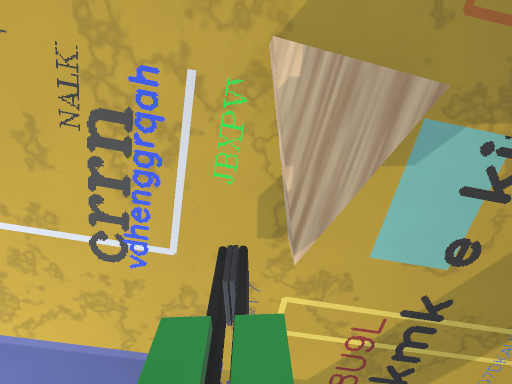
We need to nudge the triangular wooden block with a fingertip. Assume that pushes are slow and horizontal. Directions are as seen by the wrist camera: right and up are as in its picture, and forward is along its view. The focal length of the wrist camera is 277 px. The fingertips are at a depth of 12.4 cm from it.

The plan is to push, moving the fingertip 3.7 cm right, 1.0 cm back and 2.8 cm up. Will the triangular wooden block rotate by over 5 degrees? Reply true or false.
true

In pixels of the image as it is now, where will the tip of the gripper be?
(323, 202)

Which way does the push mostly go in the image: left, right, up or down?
right

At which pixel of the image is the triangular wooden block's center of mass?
(329, 137)

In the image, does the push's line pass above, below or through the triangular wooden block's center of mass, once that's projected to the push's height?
Below it
